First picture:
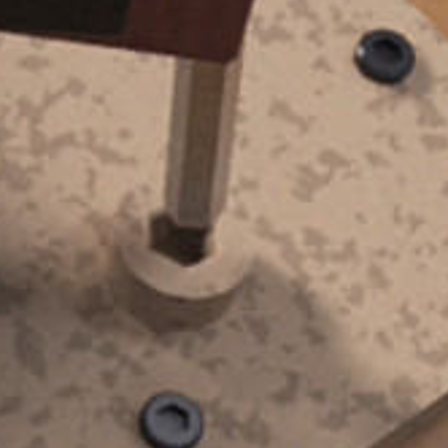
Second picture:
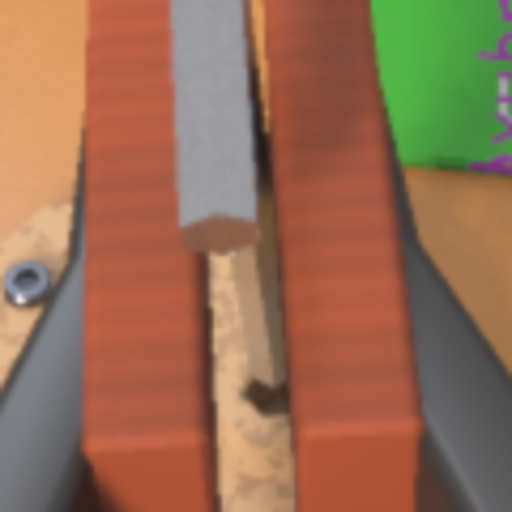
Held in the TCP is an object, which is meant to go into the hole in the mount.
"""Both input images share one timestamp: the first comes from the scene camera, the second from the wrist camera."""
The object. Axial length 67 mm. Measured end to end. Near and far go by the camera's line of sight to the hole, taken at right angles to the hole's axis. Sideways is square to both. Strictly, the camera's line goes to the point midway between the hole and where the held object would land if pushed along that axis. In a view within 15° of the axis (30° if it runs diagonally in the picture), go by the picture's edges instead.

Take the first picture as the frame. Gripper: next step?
Tilt the object's rear end 10 deg right, pivoting on its lower end. Roll it 22 deg clockwise, as seen from its rear end. Then push it straight in.
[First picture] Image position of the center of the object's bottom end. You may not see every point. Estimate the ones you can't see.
(193, 206)
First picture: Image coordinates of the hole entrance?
(185, 234)
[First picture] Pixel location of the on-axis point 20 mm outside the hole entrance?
(249, 96)
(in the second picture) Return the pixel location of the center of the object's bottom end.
(273, 363)
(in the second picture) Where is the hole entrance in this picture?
(274, 388)
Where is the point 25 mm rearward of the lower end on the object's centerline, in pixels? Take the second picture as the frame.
(251, 216)
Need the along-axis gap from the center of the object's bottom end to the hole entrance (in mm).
4.0 mm
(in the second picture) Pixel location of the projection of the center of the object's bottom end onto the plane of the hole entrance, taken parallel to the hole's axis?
(273, 390)
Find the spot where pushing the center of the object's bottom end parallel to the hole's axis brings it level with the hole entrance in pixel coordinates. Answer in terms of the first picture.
(182, 232)
